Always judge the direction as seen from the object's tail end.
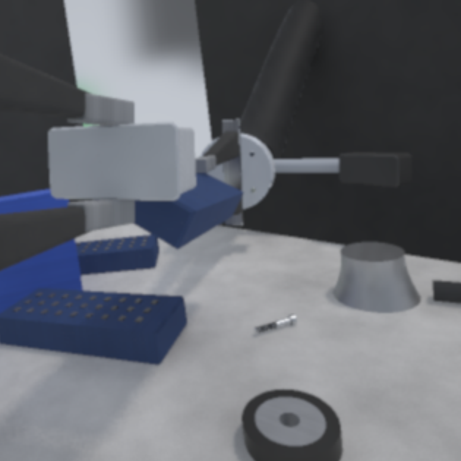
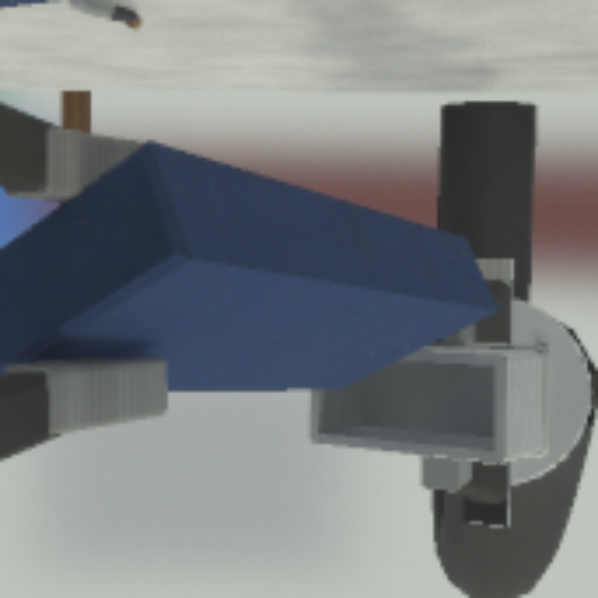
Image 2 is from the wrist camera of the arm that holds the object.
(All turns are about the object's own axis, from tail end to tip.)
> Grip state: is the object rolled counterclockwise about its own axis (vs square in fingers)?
Yes
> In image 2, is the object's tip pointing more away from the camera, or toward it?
Away
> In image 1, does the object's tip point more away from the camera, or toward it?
Toward
